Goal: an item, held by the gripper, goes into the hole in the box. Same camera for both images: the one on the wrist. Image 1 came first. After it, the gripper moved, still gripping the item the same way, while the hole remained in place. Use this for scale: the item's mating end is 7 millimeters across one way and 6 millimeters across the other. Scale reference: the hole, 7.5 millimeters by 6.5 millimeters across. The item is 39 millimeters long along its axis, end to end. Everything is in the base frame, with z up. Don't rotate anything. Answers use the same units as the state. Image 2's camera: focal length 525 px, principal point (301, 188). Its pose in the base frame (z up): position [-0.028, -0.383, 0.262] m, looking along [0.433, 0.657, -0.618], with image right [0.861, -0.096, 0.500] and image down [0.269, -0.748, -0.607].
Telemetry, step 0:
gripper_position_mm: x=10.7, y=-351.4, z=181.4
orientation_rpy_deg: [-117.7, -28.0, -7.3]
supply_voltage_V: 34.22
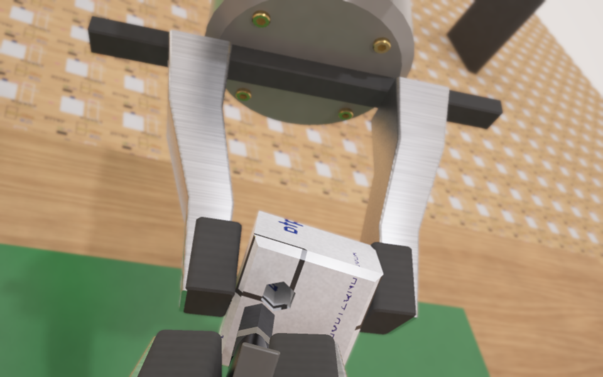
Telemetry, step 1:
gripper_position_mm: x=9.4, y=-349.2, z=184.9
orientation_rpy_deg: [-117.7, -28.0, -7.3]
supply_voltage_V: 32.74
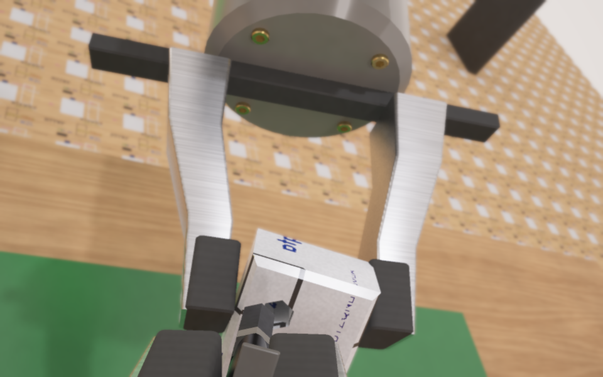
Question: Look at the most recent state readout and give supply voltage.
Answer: 32.74 V
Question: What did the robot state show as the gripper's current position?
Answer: x=9.4, y=-349.2, z=184.9
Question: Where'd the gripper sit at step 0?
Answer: x=10.7, y=-351.4, z=181.4
